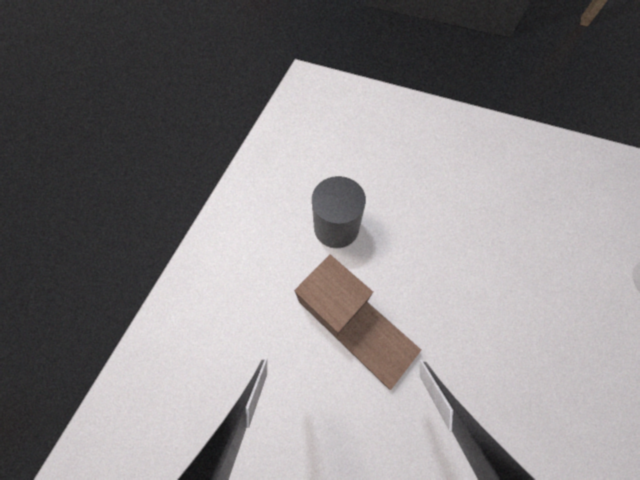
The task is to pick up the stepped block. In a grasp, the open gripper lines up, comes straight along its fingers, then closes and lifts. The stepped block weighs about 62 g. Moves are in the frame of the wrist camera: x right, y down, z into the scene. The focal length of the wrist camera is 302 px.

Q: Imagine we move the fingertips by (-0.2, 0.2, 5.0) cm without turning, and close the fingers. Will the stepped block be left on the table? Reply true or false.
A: true

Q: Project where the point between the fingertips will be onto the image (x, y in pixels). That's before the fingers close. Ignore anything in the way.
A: (335, 341)

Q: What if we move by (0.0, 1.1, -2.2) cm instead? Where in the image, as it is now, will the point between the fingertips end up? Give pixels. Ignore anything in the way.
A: (346, 409)

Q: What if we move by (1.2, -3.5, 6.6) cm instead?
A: (351, 286)

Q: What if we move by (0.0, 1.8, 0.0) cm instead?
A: (343, 399)
